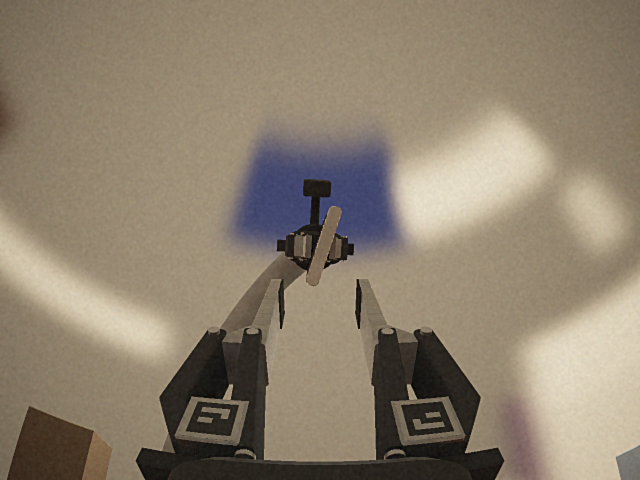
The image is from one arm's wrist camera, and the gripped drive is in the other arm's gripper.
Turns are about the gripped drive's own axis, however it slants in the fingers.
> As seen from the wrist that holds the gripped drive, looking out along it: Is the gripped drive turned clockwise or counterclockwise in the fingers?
counterclockwise
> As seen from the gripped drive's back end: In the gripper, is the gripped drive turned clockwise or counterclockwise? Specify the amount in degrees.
counterclockwise, 15.3°
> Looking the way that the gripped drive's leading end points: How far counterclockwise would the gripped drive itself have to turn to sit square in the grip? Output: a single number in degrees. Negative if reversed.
-15.3
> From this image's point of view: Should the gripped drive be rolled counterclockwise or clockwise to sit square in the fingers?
counterclockwise
